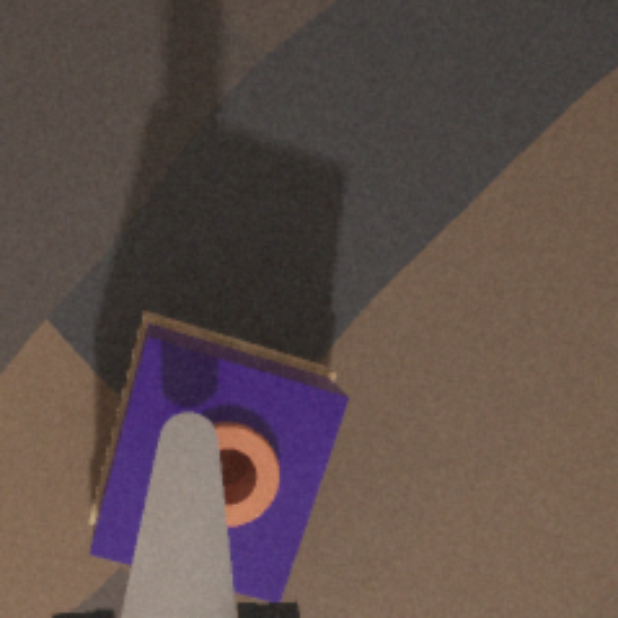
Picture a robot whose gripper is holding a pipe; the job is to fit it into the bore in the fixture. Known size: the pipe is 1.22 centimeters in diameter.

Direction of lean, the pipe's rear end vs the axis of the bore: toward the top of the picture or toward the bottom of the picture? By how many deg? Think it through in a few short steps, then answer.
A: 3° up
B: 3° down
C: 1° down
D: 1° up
Tip at (188, 442)
50 mm back along its center line: (185, 494)
If it were straight, that would be at (199, 508)
The difference has a component of 13.6 px toward the top of the picture
At about 5.97 px/mm, that's 13.6 / 5.97 = 2.3 mm
Its rear end leans asin(2.3 / 50) = 3° that way, so its tip points toward the bottom of the picture
=> A

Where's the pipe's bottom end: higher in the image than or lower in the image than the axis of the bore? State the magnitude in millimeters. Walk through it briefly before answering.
Tip at (188, 442), bore at (227, 477)
Gap along the axis ≈ 5.6 mm
Pushed straight in, it lands at (187, 436)
Its miss has a component of 41.6 px toward the top of the picture
Scale that way ≈ 4.6 px/mm
Offset = 41.6 / 4.6 = 9.0 mm
=> 9.0 mm higher

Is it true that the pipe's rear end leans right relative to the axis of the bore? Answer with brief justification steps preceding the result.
Tip at (188, 442)
50 mm back along its center line: (185, 494)
If it were straight, that would be at (199, 508)
The difference has a component of 12.9 px left
At about 6.17 px/mm, that's 12.9 / 6.17 = 2.1 mm
Its rear end leans asin(2.1 / 50) = 2° that way, so its tip points right
=> No

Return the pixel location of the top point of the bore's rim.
(227, 448)

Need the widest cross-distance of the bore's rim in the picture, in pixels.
58

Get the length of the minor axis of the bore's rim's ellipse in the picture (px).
56

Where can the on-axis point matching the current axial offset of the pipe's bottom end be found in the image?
(229, 483)

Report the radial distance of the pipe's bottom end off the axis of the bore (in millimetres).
12.4
